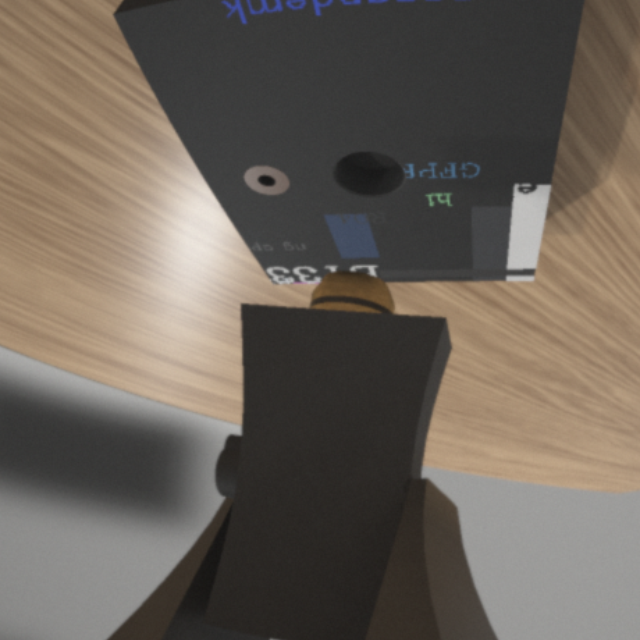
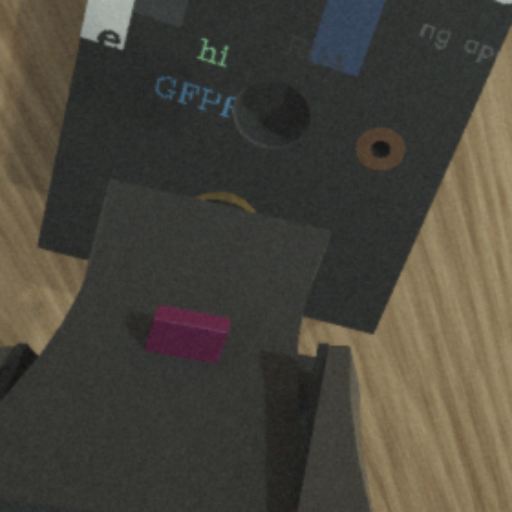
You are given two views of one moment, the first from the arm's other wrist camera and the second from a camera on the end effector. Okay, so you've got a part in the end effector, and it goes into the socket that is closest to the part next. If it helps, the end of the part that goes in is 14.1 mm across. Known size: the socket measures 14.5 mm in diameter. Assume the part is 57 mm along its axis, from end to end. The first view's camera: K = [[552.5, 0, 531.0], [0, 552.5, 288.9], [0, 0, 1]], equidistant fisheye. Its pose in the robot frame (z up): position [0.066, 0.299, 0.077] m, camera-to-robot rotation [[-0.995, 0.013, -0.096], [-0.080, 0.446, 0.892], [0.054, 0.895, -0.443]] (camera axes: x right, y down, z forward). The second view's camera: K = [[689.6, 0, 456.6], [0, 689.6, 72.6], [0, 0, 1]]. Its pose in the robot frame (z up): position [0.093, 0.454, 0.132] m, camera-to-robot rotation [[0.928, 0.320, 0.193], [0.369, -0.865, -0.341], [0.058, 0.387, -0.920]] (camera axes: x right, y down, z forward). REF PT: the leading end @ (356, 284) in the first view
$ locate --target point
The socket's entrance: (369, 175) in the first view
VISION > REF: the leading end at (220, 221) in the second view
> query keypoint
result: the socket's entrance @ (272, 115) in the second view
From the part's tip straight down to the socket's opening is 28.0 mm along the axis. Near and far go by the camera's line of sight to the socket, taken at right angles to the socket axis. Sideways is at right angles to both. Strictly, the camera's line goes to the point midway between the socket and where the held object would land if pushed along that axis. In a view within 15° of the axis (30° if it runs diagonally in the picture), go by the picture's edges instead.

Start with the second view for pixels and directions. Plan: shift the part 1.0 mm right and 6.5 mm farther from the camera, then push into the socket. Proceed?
No. That move goes the wrong way. Swing the part's rear end 4 degrees left and 4 degrees farther from the camera, pivoting on its leading end. Move the part 1.0 mm right and 6.5 mm closer to the camera. Then push it straight in.
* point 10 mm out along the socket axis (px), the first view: (364, 216)
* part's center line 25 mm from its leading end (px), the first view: (336, 433)
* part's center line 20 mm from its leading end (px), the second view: (196, 301)
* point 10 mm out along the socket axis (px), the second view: (262, 139)
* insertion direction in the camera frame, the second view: [-0.06, -0.39, 0.92]
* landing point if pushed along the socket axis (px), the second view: (256, 139)
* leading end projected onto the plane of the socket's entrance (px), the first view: (371, 155)
